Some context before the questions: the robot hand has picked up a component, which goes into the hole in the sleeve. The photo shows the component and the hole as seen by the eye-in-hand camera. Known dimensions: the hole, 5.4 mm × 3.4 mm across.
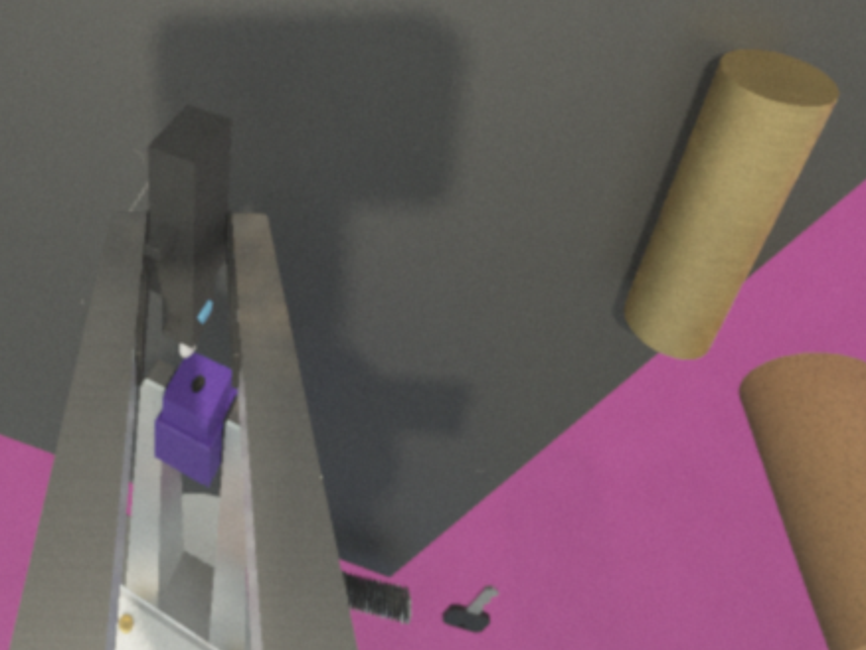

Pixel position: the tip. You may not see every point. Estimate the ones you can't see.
(188, 347)
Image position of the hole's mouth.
(198, 383)
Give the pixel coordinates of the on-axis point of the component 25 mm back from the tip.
(189, 260)
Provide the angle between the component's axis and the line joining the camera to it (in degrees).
37
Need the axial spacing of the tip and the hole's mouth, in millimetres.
37
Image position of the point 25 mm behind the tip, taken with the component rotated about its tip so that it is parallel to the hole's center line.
(189, 260)
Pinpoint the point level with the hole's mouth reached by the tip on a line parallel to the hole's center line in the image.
(186, 456)
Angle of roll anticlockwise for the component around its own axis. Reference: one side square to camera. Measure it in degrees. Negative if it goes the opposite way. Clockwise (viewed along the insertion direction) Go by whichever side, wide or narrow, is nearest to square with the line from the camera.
-28
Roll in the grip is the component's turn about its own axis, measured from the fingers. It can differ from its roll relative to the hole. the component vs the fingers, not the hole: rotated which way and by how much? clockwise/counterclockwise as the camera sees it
clockwise, 28°
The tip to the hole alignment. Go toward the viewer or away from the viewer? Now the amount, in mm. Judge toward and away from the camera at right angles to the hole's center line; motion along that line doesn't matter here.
18 mm away
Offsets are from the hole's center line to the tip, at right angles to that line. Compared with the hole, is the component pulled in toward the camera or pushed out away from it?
Pulled in
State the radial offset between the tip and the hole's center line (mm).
18
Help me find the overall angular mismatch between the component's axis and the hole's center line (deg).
0
